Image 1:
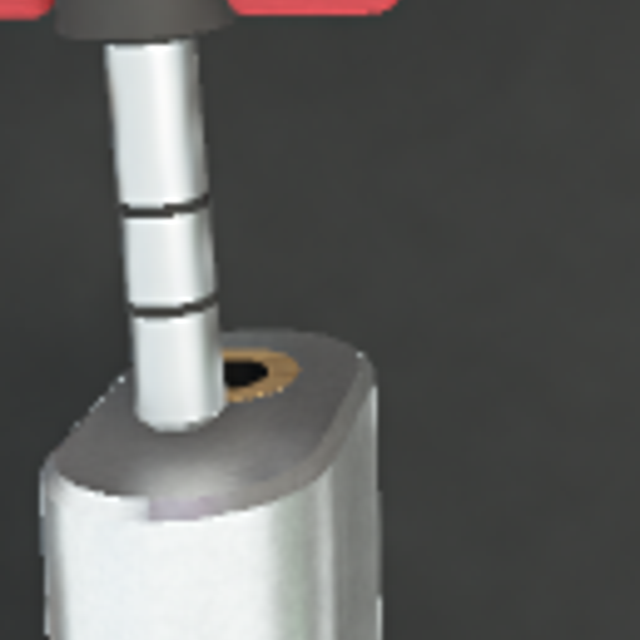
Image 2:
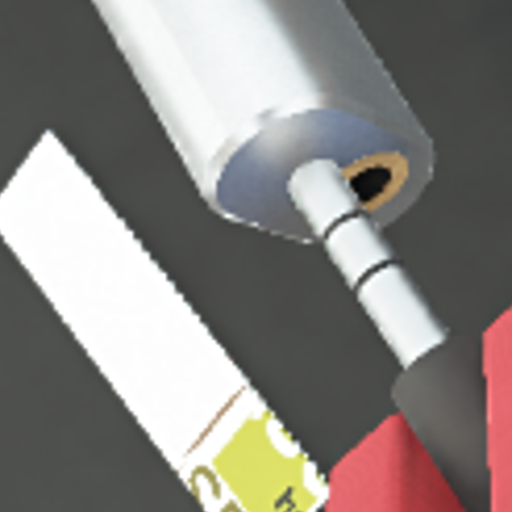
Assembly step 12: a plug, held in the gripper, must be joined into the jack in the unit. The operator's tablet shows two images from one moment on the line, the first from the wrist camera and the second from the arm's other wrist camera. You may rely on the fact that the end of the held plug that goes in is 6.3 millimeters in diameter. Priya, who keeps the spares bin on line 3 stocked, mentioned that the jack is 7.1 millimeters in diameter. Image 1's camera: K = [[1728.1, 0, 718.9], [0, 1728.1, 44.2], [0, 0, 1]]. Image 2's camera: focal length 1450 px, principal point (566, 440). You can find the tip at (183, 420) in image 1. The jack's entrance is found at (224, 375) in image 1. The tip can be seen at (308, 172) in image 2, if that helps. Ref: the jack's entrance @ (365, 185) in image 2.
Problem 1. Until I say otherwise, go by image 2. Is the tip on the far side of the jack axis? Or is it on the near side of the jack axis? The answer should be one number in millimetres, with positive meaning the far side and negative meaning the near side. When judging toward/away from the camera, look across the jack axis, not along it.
-11.4
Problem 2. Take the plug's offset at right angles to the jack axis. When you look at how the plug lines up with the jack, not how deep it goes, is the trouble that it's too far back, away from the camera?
No
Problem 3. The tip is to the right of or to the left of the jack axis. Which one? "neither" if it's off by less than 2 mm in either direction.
Left
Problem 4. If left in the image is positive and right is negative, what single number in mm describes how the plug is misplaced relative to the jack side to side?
+5.1 mm
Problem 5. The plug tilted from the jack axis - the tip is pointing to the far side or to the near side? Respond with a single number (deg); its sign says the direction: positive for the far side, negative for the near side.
1
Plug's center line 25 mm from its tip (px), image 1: (154, 93)
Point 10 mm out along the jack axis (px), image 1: (219, 258)
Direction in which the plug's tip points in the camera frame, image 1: [0.03, 0.98, 0.18]
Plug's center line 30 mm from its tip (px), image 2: (439, 369)
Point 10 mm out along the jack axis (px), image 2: (403, 247)
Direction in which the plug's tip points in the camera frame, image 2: [-0.54, -0.78, 0.32]
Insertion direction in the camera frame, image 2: [-0.51, -0.80, 0.31]
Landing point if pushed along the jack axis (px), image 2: (303, 163)
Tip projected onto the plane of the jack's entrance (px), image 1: (183, 436)
